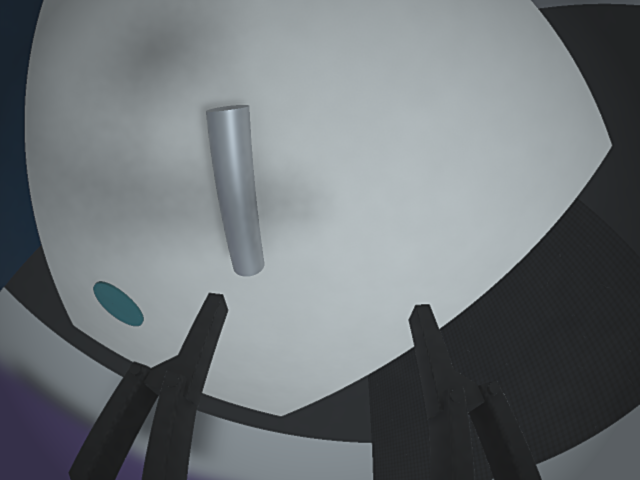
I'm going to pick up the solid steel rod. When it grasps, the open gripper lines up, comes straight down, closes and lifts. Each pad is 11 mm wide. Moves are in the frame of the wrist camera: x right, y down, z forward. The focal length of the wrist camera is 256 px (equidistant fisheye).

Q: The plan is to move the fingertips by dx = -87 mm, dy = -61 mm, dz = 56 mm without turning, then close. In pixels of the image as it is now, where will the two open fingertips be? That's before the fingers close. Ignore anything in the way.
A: (147, 190) and (241, 189)

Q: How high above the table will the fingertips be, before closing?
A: 10 mm

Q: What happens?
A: A finger hits the solid steel rod on the way in.

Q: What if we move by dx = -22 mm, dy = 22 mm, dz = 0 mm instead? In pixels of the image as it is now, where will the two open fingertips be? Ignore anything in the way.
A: (186, 345) and (358, 363)

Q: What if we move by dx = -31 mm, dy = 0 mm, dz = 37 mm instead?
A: (199, 284) and (331, 295)
